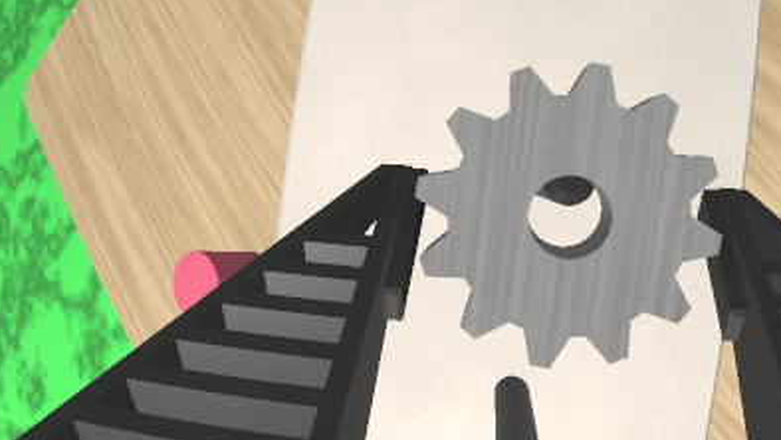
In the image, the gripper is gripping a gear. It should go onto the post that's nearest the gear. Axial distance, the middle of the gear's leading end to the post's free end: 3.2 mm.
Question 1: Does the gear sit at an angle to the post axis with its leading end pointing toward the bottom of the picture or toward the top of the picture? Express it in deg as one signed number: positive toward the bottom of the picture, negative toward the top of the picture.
-2
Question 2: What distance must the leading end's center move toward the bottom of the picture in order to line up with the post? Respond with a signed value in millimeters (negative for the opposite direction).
-3.4
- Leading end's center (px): [563, 209]
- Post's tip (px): [570, 178]
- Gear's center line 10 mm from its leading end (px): [569, 216]
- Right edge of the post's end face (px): [585, 178]
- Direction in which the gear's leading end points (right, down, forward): [0.01, 0.05, 1.00]
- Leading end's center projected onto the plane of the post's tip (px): [561, 208]
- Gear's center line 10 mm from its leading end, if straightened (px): [572, 212]
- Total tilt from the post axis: 3 deg
